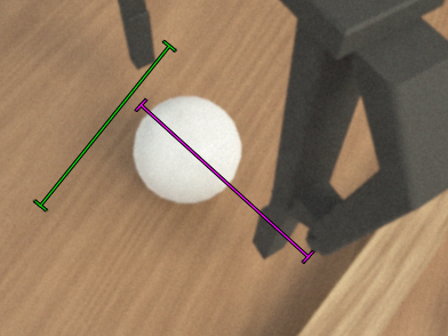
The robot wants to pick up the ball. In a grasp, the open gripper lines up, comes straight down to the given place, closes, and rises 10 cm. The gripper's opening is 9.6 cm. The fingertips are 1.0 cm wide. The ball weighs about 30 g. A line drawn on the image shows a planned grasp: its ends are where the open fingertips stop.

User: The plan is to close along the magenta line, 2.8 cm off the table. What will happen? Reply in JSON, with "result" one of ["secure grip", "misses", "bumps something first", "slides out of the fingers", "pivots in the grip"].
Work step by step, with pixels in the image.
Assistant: Open fingertips: (141, 105) and (308, 256)
Way in: clear.
The fingers overlap it by 1.8 cm from their tips.
Width at the pads: 4.4 cm
Once gripped, the pads press on it about 10° from head-on.
Weight: about 30 g
Center of mass: (187, 149), 0.1 cm horizontally from the middle of where it's gripped
The pads can hold that.
Answer: {"result": "secure grip"}
